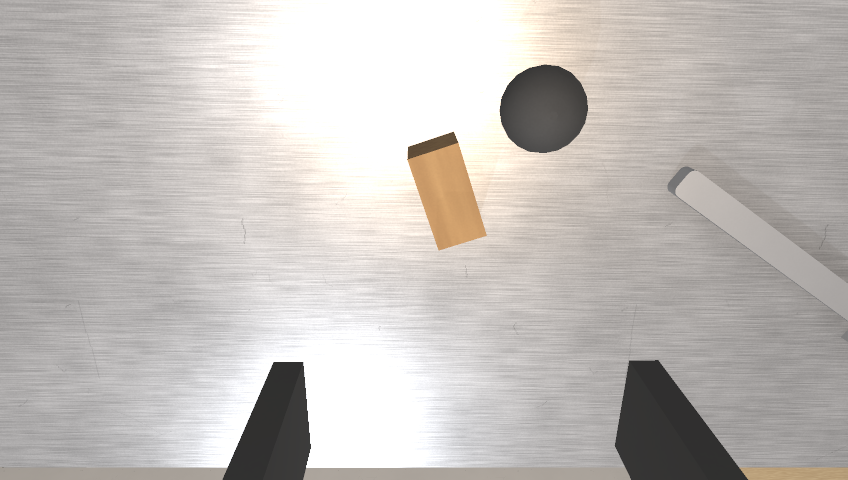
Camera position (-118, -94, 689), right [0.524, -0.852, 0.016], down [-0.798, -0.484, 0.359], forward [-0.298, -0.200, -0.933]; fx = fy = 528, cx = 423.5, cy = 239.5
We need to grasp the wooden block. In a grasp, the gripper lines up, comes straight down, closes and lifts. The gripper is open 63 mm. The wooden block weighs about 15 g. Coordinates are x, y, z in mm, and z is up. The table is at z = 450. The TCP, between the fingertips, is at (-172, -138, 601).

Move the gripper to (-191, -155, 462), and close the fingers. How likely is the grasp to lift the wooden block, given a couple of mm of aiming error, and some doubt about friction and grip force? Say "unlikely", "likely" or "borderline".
unlikely

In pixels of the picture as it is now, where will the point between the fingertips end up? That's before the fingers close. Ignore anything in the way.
(447, 252)

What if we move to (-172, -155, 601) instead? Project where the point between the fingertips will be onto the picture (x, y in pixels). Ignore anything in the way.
(530, 434)

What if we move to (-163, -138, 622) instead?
(505, 445)

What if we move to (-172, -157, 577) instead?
(519, 371)

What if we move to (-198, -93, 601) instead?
(203, 396)

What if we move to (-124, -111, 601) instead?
(486, 125)

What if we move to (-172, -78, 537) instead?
(273, 173)

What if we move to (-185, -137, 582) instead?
(424, 387)
